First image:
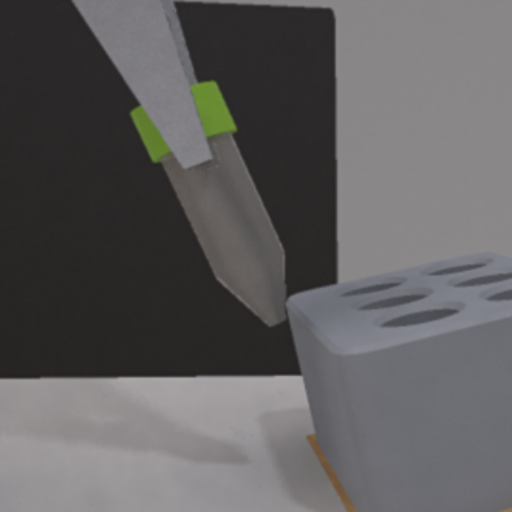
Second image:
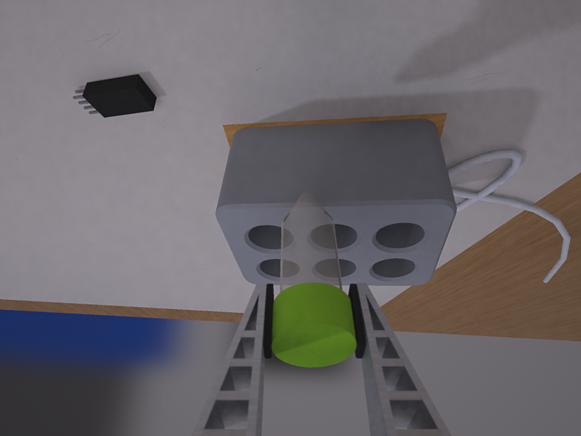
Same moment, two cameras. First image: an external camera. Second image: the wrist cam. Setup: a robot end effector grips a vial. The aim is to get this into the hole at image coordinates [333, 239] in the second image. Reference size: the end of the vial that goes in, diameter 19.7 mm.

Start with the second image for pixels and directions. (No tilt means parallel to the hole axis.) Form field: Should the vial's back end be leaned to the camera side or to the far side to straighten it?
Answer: The back end should be leaned 11.4° to the far side.
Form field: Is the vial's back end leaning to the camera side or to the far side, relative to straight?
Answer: The back end leans 11.4° to the camera side.
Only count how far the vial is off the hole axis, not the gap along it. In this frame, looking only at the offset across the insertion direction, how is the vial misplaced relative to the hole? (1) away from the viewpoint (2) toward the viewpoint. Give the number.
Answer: 2
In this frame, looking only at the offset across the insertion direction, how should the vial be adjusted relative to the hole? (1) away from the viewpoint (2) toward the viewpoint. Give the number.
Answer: 1
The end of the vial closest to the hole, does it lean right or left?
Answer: It leans left.
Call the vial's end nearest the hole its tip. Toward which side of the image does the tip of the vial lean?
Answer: Left
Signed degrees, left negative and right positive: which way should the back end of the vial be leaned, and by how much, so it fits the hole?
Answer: -4.2°
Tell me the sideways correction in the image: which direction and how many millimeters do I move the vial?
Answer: Right, 12 mm
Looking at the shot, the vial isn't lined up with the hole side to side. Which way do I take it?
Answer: Right
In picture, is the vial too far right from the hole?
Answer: No
